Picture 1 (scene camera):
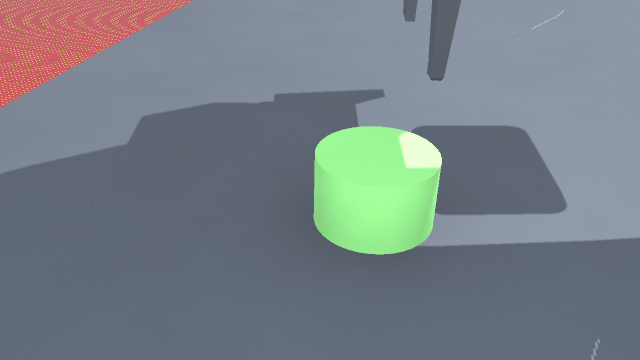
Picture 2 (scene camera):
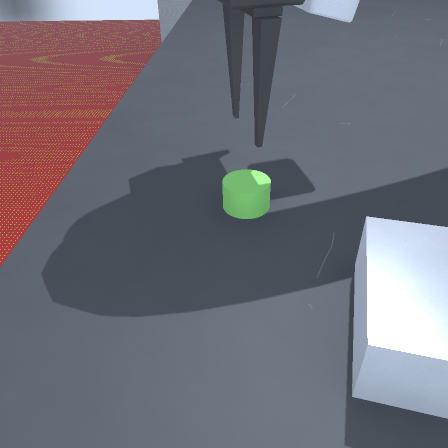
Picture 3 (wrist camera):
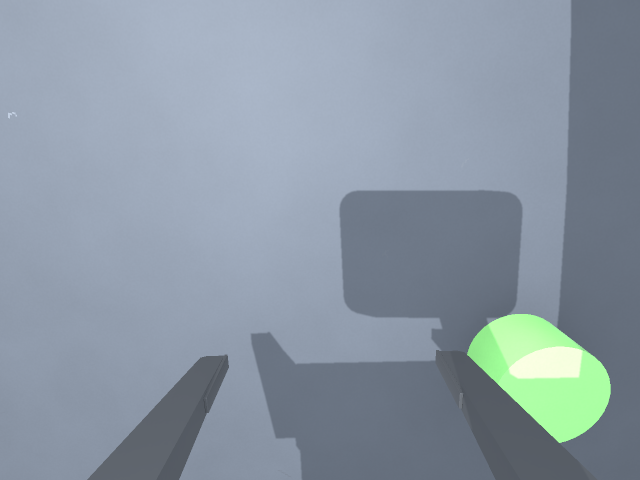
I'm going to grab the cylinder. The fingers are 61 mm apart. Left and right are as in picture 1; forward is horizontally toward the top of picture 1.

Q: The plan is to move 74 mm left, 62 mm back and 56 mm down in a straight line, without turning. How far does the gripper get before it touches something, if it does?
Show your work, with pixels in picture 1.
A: Path of the gripper's tip: (420, 44) to (218, 251)
Height above the table: 32 mm to -23 mm
After 28 mm, a finger hits the cylinder at (376, 126).
Answer: About 28 mm
